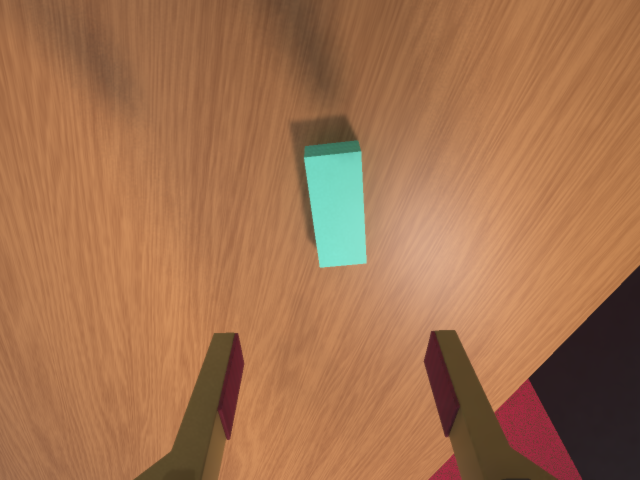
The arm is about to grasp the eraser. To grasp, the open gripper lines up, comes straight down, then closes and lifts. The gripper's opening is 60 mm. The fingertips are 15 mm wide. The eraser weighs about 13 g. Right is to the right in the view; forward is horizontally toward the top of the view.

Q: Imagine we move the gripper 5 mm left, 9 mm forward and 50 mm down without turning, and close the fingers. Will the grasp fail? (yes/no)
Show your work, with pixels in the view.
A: Open fingertips: (246, 236) and (389, 234)
Their height above the table: 22 mm
Way in: clear.
Between the pads: nothing. They close 10 mm short of it.
Answer: yes

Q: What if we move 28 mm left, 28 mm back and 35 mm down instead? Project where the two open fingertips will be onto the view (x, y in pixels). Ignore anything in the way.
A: (200, 326) and (335, 324)

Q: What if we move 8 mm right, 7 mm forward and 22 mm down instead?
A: (270, 285) and (436, 283)

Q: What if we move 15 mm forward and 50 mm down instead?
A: (257, 225) and (403, 223)

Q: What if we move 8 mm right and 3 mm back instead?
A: (268, 353) and (451, 351)

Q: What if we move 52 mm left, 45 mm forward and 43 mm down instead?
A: (98, 164) and (270, 162)

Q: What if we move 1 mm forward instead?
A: (241, 346) and (427, 344)

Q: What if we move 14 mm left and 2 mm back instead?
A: (200, 352) and (384, 350)

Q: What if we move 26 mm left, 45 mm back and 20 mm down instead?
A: (203, 378) and (340, 377)
